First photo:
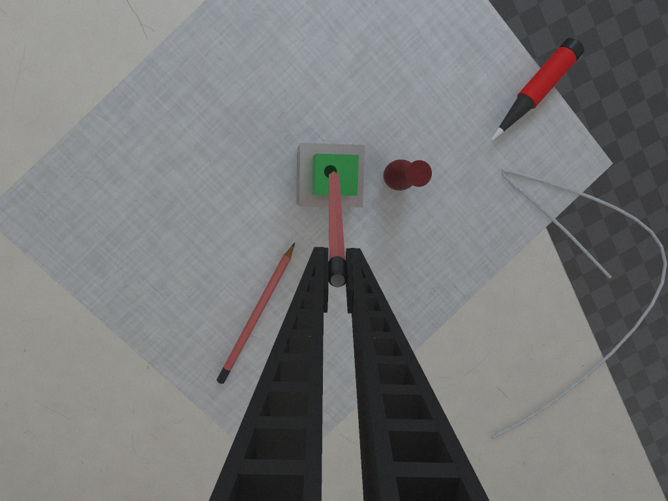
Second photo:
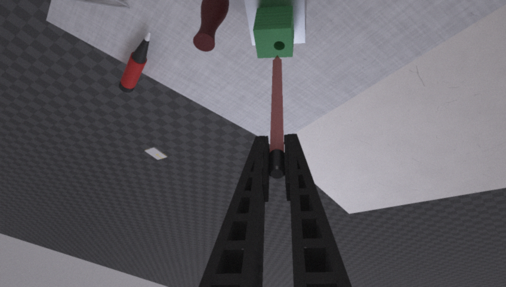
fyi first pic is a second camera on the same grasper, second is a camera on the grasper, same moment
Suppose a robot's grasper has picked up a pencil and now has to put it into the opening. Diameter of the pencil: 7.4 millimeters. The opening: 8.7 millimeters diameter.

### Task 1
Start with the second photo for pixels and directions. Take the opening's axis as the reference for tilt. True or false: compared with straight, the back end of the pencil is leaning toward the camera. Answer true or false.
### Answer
true
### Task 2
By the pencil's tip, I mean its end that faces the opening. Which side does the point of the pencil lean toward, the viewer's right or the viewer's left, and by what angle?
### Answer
The viewer's left, 2.2°
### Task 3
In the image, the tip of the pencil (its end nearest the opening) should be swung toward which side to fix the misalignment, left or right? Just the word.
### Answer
right
